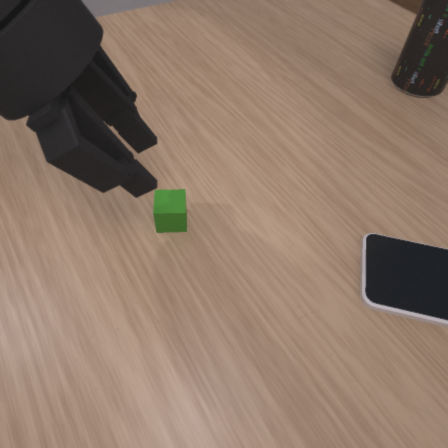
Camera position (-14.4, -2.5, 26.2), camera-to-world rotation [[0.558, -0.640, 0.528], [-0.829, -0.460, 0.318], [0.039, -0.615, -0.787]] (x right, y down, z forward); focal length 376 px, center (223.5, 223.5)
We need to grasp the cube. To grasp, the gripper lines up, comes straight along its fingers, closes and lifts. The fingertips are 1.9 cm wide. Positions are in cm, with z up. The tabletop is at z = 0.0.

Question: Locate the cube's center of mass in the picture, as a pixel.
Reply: (170, 211)
